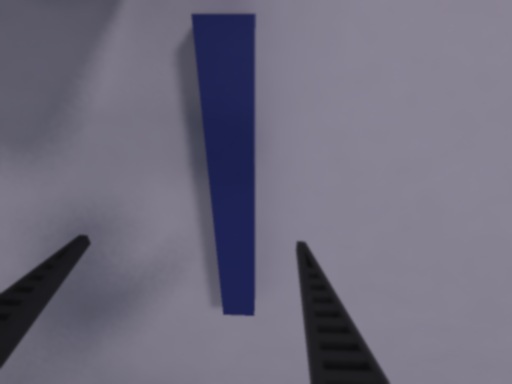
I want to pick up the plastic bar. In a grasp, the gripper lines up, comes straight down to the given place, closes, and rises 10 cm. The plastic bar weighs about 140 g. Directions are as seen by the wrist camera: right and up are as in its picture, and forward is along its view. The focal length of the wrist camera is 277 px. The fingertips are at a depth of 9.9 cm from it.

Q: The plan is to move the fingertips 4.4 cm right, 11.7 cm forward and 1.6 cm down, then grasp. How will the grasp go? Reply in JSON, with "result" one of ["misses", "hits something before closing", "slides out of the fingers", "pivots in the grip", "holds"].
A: {"result": "hits something before closing"}

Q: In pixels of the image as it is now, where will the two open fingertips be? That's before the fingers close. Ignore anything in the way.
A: (235, 233) and (331, 236)

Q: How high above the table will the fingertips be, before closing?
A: 1.0 cm
